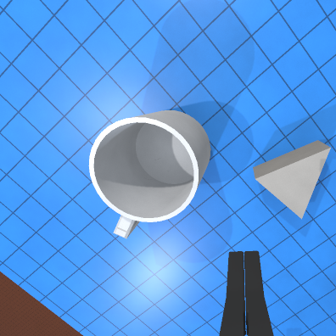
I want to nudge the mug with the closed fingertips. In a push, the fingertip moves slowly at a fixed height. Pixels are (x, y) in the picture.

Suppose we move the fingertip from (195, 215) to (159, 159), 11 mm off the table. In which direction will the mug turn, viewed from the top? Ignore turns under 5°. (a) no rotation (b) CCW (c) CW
c
